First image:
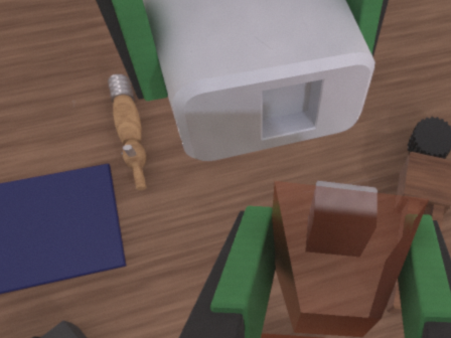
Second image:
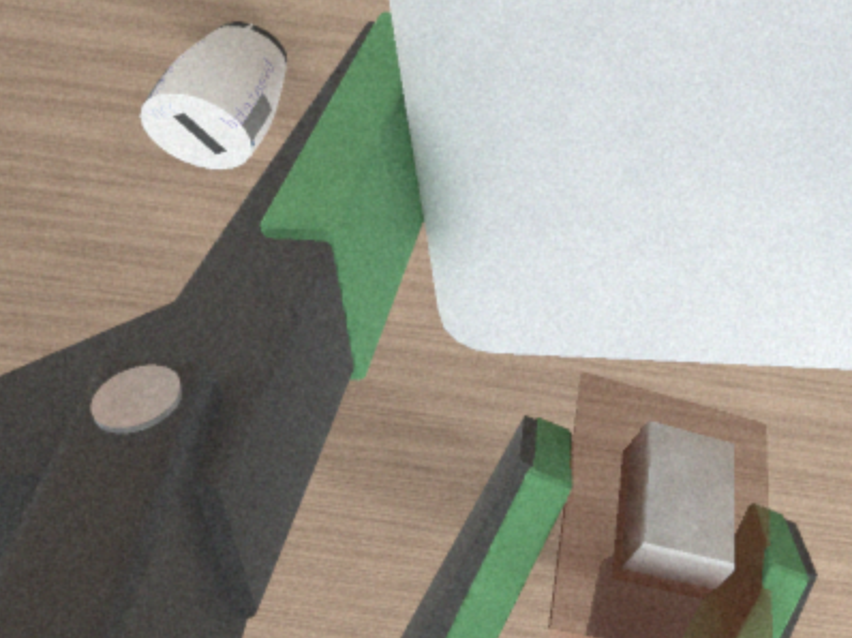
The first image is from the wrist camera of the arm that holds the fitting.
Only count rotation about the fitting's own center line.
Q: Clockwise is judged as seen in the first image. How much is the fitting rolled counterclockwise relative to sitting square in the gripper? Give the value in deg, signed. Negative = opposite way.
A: -8

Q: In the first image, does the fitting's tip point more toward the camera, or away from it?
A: away

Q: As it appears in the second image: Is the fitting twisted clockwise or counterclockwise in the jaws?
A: counterclockwise

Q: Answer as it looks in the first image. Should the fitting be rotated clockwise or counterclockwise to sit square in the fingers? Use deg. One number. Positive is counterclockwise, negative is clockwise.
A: 8
